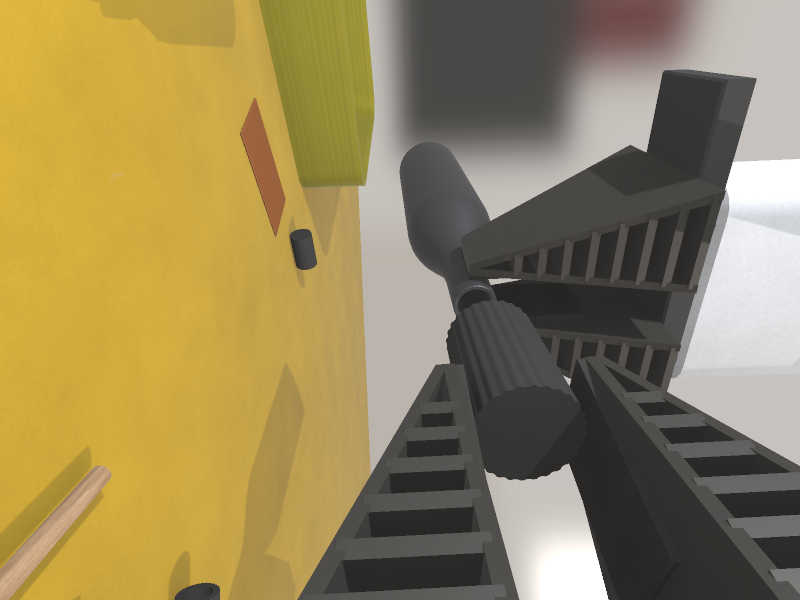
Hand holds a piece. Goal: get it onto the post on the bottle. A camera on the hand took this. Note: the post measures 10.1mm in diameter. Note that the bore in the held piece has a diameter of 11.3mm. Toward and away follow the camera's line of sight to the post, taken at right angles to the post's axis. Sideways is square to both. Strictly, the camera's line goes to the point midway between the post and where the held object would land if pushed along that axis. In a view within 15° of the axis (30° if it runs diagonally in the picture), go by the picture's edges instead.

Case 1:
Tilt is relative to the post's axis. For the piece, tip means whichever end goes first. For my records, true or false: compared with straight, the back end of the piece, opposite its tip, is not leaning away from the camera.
True
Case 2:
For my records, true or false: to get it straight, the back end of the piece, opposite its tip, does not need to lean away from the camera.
False
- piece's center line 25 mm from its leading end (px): (523, 425)
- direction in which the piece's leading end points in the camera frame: [-0.02, -0.41, 0.91]
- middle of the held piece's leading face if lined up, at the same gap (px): (493, 355)
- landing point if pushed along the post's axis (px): (472, 290)
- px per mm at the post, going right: 4.4
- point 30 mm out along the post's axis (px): (505, 390)
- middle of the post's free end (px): (475, 305)
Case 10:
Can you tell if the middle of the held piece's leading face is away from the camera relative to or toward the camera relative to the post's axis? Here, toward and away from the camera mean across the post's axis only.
toward
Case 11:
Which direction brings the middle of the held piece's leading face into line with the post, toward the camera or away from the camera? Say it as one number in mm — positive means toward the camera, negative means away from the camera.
-3.9
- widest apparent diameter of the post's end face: 45 px
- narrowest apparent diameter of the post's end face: 37 px
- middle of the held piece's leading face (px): (489, 339)
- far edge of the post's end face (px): (481, 322)
